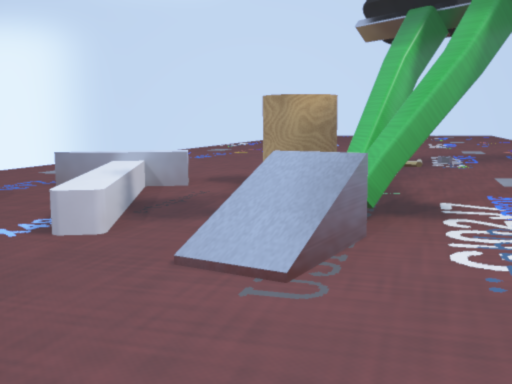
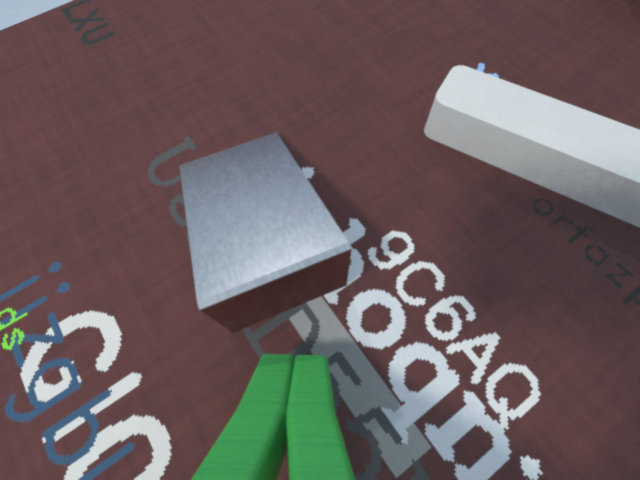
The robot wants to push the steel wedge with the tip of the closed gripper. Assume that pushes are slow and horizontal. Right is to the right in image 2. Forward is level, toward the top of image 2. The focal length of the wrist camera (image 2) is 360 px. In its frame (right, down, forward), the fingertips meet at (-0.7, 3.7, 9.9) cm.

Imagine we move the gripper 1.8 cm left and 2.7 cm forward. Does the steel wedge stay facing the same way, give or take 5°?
No.

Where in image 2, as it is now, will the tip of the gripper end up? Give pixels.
(239, 283)

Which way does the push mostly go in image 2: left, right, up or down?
up

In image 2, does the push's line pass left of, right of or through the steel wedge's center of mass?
Left of it
